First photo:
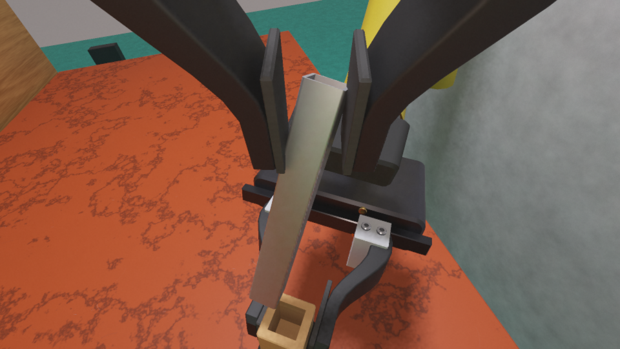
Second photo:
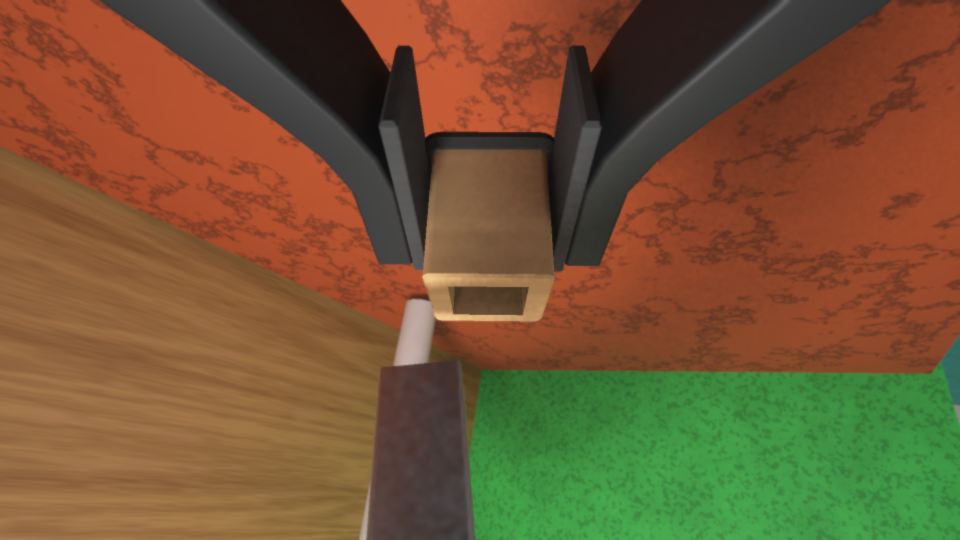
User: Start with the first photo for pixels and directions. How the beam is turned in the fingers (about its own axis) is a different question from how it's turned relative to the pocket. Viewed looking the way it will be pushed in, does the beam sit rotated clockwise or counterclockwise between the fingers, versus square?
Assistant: clockwise
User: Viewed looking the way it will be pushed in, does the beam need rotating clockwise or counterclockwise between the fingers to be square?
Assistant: counterclockwise
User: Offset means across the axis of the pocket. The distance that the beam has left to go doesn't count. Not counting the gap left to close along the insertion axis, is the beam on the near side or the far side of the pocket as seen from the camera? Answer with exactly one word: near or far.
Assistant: far
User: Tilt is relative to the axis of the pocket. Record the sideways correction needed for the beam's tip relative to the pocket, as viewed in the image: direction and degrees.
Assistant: Right, 15°
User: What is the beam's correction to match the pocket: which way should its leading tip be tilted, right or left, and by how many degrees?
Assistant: Right, 15 degrees
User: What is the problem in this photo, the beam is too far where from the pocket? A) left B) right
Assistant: A
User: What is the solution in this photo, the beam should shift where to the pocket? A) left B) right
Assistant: B
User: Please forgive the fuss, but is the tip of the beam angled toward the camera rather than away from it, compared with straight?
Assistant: Yes
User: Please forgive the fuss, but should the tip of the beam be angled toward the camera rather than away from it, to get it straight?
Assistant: No
